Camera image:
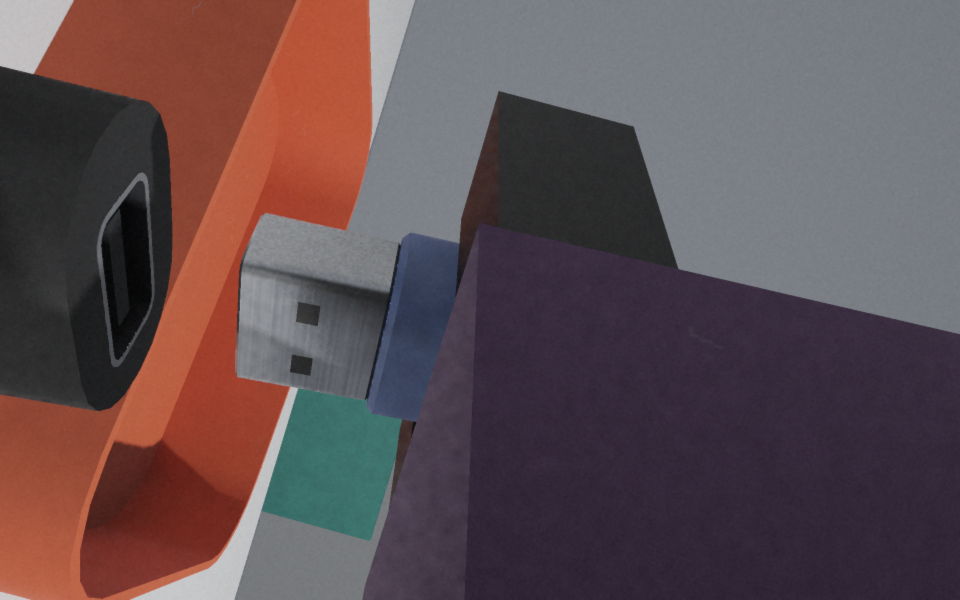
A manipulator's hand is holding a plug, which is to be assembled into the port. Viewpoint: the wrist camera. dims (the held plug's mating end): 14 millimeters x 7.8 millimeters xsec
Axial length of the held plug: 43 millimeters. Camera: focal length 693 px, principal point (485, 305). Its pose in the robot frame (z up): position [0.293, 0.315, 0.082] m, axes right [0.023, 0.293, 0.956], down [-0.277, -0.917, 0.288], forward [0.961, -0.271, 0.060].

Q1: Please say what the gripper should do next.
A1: It's lined up and straight, so guide it straight in.

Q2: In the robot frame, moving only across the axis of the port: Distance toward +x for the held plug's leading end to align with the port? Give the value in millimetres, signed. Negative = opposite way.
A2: -0.1

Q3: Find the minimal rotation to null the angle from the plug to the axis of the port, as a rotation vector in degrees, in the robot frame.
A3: [0, 0, 0]

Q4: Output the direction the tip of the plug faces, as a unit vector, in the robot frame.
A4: [-0.12, -0.05, -0.99]

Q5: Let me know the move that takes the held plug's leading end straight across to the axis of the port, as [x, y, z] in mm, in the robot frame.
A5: [-0.1, 0.0, 0.0]
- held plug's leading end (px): (248, 296)
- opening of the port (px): (129, 272)
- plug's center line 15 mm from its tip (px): (418, 331)
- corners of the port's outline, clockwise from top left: (143, 172), (152, 303), (115, 368), (98, 232)
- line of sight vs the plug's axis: 81°
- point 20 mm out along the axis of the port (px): (364, 320)
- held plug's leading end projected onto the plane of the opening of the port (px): (129, 272)
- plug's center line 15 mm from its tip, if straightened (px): (418, 331)
